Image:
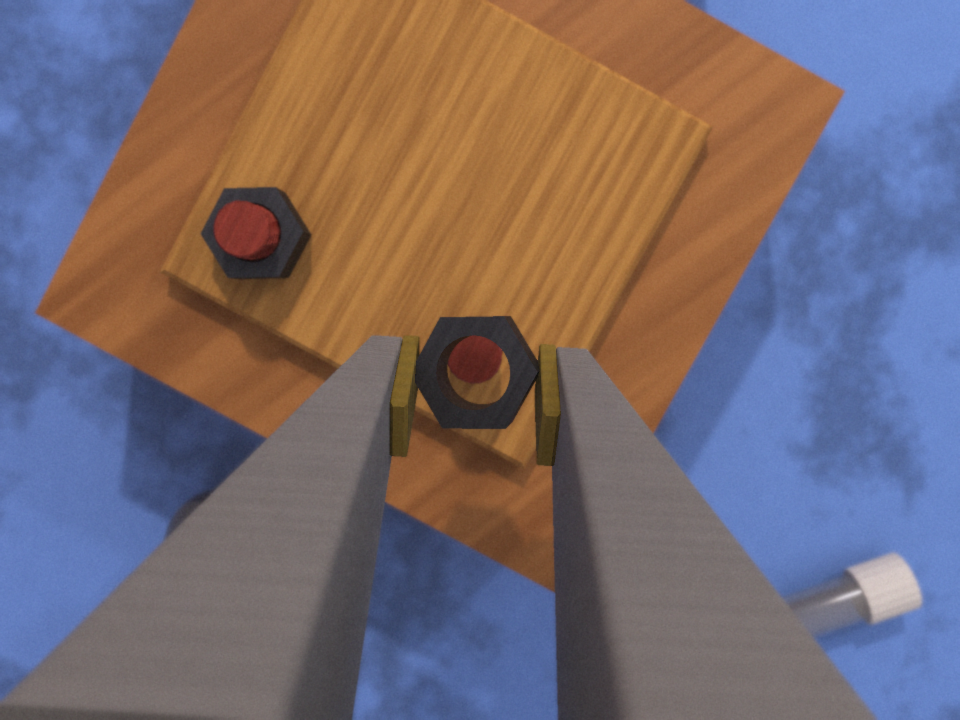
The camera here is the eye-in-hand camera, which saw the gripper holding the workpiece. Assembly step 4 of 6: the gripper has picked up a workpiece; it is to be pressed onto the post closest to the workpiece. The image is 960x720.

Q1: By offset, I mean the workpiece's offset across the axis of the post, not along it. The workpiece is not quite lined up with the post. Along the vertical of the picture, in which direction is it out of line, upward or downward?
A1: Downward

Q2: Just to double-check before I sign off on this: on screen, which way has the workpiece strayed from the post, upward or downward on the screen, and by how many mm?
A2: Downward, 1.0 mm

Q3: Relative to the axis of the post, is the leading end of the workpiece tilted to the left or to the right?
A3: right

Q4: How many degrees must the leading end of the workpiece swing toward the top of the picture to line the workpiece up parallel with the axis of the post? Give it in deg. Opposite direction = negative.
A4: 0
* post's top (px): (474, 356)
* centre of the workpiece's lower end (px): (481, 369)
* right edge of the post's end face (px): (501, 356)
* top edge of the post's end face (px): (474, 328)
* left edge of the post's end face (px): (446, 356)
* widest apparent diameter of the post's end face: 55 px
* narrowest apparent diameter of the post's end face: 55 px
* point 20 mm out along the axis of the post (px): (473, 363)
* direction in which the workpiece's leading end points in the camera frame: [0.15, -0.05, 0.99]

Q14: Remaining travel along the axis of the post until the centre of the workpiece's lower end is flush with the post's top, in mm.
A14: Hard to tell from nearly end-on: roughly 13 to 30 mm. A look from the side would settle it.
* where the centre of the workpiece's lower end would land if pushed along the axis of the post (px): (481, 361)
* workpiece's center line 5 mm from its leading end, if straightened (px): (481, 371)
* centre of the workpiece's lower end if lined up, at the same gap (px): (473, 362)
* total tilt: 9 degrees
